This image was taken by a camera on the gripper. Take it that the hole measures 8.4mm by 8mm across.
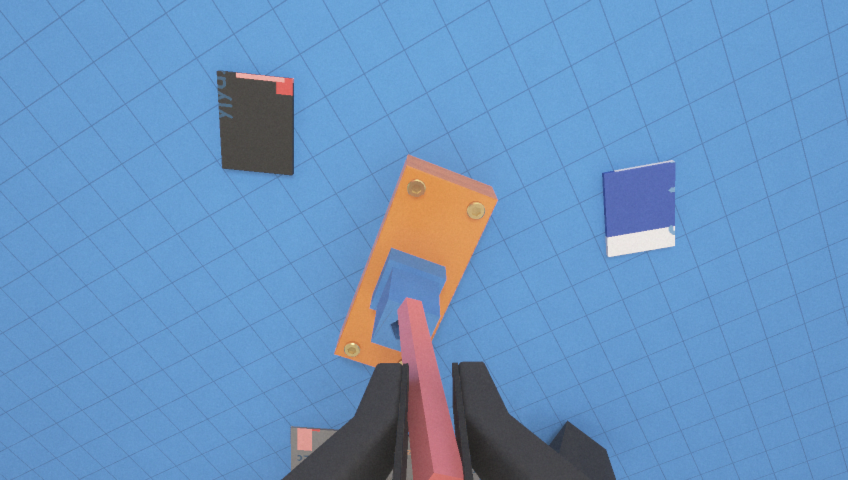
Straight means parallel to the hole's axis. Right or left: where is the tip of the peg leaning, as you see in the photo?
left
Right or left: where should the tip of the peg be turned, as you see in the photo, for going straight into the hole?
right
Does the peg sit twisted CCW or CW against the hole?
It sits twisted 23° CCW.
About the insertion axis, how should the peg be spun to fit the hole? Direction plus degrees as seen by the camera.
CW 23°
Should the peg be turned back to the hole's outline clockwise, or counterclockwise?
clockwise
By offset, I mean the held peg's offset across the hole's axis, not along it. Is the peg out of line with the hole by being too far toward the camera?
Yes
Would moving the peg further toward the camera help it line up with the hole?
No
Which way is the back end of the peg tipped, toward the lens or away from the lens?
Toward the lens
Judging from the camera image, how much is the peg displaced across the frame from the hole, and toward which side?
1.3 mm toward the right
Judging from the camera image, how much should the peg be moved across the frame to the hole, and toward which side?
1.3 mm toward the left
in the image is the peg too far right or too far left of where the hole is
too far right
